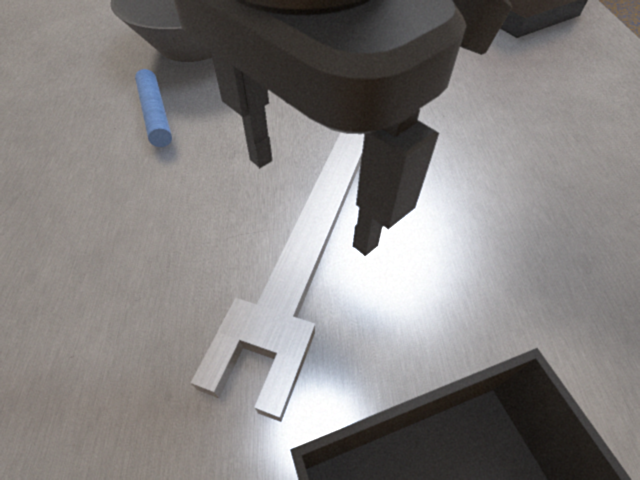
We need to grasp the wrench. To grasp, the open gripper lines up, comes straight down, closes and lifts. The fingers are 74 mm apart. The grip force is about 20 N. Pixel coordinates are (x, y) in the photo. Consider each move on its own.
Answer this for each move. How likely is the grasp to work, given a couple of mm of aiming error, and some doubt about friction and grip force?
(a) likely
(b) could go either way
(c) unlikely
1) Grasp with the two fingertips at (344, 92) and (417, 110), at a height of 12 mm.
c
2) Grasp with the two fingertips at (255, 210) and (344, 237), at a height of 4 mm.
a
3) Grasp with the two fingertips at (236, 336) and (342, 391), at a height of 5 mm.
c
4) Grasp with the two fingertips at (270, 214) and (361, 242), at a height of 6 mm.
a
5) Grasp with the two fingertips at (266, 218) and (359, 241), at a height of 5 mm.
a
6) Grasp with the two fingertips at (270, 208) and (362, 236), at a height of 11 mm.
a
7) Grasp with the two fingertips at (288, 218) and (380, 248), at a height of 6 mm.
a
